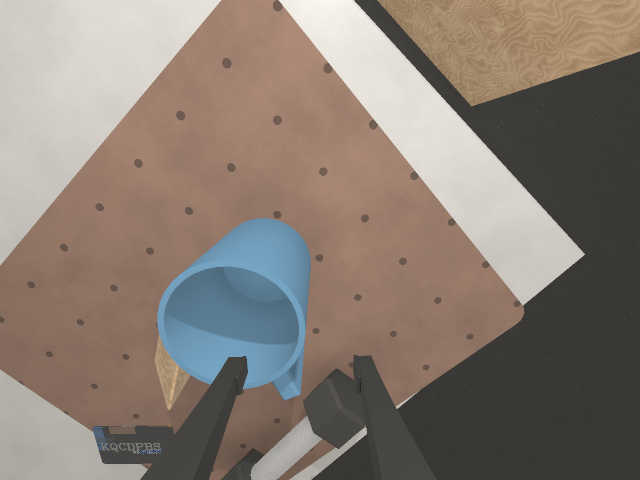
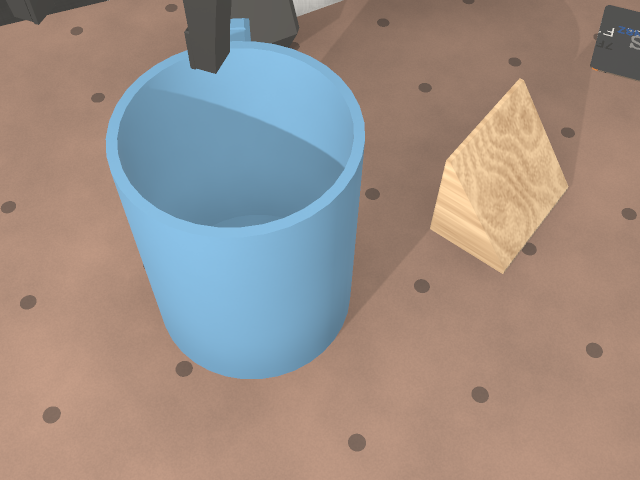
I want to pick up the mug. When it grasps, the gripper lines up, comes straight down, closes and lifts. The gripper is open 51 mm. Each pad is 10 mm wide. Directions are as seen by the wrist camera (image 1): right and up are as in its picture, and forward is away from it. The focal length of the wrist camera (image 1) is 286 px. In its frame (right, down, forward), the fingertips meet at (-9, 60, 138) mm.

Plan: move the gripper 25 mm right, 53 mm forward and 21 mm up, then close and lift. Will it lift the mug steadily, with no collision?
No

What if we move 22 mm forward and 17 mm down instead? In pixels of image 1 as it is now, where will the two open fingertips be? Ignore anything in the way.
(257, 377) and (348, 376)

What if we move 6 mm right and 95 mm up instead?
(258, 167) and (364, 167)

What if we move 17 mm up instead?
(247, 328) and (353, 327)
